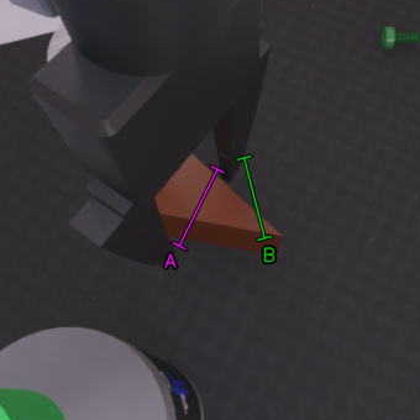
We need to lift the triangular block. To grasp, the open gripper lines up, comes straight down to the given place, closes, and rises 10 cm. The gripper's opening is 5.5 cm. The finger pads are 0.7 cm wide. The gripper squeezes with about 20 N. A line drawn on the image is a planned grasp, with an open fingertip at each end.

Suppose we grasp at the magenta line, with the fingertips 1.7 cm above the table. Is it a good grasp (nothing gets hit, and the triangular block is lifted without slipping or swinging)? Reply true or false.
true
